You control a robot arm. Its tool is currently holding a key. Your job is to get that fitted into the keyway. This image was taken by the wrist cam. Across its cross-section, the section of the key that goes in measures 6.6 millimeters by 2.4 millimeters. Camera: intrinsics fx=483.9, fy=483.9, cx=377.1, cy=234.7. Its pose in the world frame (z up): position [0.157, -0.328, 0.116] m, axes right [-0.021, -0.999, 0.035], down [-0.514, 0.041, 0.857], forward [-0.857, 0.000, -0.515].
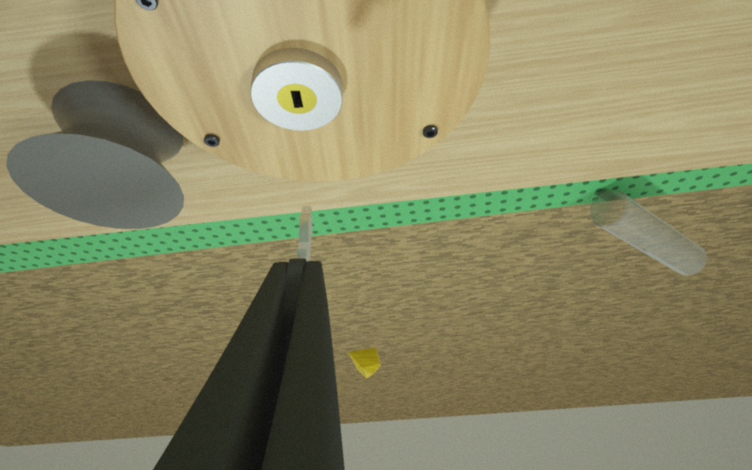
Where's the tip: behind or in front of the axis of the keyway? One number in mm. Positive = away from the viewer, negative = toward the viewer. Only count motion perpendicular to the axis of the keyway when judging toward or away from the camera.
0.9
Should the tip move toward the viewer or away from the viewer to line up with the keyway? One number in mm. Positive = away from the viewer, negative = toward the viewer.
-0.9
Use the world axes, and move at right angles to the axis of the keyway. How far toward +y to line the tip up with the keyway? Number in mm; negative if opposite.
4.5
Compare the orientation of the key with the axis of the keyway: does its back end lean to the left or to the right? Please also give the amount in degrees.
Left, 1°
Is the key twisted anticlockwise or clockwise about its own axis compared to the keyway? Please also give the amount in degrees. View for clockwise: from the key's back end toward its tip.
Clockwise, 1°
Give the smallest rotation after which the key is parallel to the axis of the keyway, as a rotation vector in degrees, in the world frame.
[0, -6, 0]
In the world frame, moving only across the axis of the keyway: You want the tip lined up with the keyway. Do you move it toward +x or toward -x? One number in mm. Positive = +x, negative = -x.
1.8
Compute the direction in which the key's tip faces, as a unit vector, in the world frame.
[-0.11, 0.00, -0.99]
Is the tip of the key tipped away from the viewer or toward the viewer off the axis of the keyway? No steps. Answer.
Away
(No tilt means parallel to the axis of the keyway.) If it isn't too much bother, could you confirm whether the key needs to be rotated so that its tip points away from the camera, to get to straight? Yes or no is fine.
No
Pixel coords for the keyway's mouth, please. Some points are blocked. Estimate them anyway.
[297, 99]
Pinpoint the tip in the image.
[306, 208]
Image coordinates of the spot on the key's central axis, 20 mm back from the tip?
[302, 269]
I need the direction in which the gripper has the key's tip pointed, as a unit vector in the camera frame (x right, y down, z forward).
[-0.03, -0.79, 0.61]
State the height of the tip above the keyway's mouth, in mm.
40.4 mm
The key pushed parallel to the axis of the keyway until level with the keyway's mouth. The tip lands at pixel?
[312, 102]
